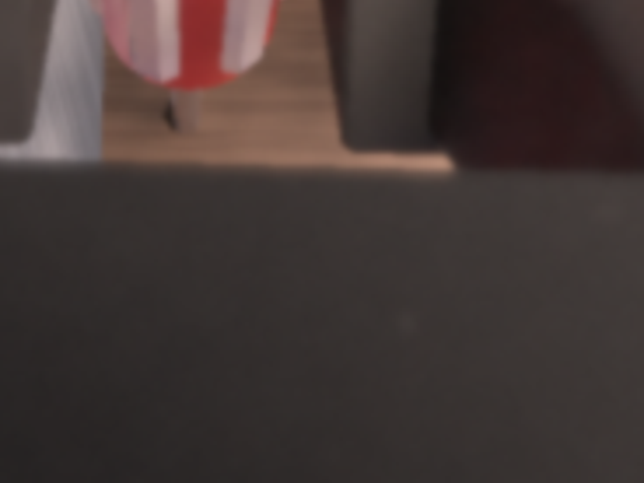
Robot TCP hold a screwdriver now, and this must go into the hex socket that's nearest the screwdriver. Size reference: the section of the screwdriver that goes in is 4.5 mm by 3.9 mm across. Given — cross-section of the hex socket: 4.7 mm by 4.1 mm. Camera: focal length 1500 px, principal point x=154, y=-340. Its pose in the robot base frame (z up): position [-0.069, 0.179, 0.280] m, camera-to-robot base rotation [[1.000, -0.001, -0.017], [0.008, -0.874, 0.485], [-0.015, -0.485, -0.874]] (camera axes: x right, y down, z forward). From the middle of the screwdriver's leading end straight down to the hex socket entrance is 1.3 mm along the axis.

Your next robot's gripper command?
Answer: Move the screwdriver 1.2 mm left and 1.5 mm up in the image. Then guide it straight in.
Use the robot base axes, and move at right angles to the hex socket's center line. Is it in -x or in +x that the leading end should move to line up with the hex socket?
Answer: -x
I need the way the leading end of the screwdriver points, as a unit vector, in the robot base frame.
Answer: [0.00, 0.00, -1.00]
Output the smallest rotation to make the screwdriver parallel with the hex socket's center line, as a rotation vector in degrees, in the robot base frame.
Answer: [0, 0, 0]
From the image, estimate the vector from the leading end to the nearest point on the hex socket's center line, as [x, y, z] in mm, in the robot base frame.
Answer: [-1.2, 1.5, 0.0]
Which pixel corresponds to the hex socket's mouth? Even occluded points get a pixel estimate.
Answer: x=179, y=114
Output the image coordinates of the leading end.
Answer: x=186, y=122
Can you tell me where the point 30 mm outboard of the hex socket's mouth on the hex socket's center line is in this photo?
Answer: x=179, y=68
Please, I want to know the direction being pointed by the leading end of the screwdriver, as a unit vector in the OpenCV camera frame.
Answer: [0.02, 0.49, 0.87]
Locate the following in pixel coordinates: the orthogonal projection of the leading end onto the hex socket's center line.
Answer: x=179, y=112
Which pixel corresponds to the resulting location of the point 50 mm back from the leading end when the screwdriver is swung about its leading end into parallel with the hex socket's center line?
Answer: x=188, y=39
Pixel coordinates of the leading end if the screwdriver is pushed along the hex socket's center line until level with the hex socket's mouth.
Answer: x=186, y=124
